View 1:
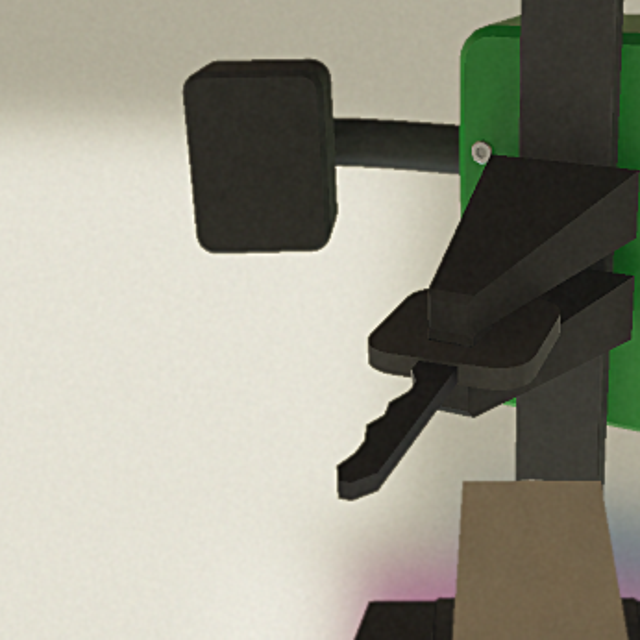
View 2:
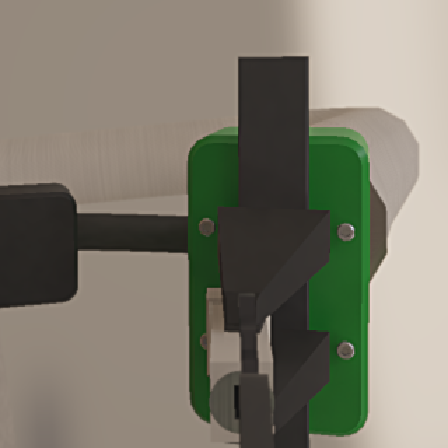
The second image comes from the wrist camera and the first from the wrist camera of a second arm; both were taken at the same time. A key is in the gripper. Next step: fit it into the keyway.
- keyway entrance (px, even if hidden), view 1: (531, 526)
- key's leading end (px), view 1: (344, 490)
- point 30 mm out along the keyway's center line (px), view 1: (524, 399)
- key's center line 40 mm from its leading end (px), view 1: (452, 352)
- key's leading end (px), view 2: (246, 297)
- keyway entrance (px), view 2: (241, 402)
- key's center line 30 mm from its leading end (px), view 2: (252, 420)
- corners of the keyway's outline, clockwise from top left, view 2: (233, 385), (249, 385), (249, 419), (234, 419)
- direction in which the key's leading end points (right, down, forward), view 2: [0.03, -0.35, 0.94]
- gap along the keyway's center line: 8 mm
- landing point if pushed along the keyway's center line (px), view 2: (245, 284)
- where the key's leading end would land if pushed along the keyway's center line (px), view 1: (333, 532)
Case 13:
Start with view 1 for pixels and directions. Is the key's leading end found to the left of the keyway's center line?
yes
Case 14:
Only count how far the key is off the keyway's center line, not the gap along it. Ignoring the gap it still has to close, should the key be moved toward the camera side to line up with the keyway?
Yes
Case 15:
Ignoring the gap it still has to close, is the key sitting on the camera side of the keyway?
No
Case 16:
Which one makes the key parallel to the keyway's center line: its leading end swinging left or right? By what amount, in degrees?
right, 17°
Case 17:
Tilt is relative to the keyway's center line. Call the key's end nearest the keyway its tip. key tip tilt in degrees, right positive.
-17
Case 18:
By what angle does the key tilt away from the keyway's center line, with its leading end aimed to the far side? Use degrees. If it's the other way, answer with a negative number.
2
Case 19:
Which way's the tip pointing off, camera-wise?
Away from the camera.
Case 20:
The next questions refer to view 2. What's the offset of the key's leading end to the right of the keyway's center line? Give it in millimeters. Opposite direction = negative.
2
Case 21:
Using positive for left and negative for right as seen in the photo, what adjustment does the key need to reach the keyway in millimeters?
+2 mm
